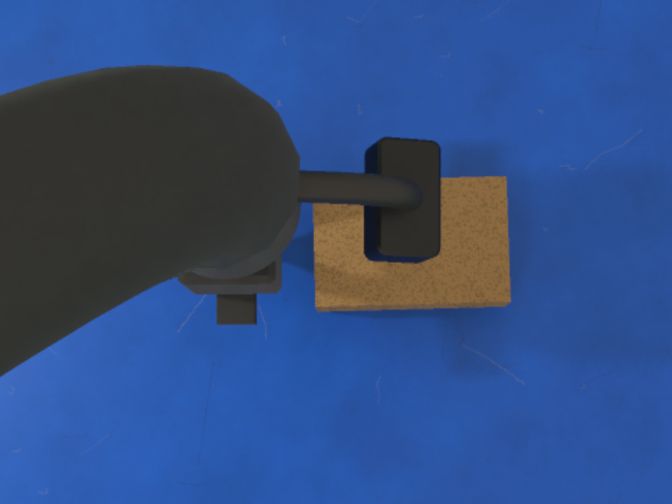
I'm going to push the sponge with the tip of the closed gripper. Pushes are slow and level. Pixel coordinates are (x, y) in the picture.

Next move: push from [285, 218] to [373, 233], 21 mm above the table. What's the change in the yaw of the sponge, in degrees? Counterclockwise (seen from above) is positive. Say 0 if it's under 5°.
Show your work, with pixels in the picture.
In the picture, it goes mostly right.
The center of mass is at [410, 244].
The push's line passes through the center of mass.
Pushing right, through the center of mass, slides it with almost no turn.
Answer: 0
